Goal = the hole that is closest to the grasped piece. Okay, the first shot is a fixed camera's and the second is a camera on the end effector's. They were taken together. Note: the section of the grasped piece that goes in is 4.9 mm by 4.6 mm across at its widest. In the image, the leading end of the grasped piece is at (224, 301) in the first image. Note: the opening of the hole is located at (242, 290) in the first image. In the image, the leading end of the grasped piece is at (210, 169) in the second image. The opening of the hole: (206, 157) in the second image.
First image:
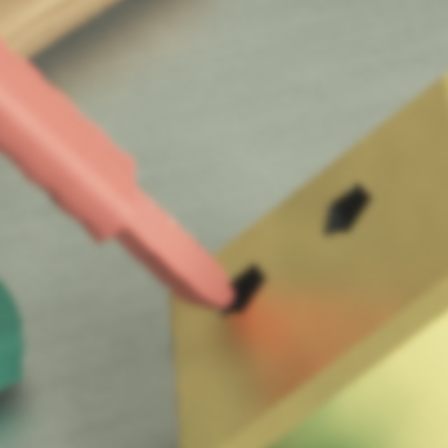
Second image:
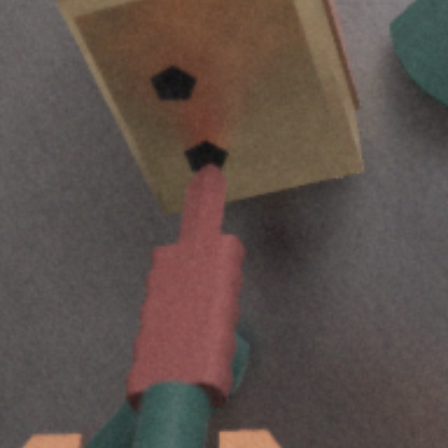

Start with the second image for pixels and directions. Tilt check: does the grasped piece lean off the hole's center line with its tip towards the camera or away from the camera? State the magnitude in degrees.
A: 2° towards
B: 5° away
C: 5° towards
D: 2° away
A
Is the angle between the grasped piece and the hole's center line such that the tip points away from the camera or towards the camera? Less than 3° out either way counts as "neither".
neither
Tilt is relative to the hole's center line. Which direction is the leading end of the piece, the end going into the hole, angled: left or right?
right
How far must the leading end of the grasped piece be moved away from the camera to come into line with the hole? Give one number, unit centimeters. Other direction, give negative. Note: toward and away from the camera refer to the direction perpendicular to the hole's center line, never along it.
-0.18
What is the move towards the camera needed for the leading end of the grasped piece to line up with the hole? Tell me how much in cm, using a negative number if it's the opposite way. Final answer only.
+0.18
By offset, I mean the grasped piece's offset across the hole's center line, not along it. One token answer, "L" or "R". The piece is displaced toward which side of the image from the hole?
R
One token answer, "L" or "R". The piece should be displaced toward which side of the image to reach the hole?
L
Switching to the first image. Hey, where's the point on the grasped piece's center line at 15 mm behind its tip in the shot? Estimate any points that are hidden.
(107, 193)
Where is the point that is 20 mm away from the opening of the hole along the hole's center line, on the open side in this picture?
(85, 157)
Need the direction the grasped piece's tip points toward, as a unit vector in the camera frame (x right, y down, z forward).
[0.71, 0.68, 0.20]
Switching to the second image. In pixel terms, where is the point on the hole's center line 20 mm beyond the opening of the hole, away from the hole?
(202, 279)
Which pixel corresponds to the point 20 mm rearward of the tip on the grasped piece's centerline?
(191, 294)
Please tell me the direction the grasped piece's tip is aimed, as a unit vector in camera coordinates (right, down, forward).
[0.11, -0.65, 0.76]
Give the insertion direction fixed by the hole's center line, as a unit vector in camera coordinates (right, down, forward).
[0.02, -0.62, 0.78]
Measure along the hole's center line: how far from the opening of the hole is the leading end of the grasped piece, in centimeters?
0.02 cm
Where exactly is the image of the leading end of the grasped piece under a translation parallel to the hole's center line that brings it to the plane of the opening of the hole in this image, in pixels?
(210, 168)
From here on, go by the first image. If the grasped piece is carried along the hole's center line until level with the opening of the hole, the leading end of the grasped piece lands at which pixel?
(226, 302)
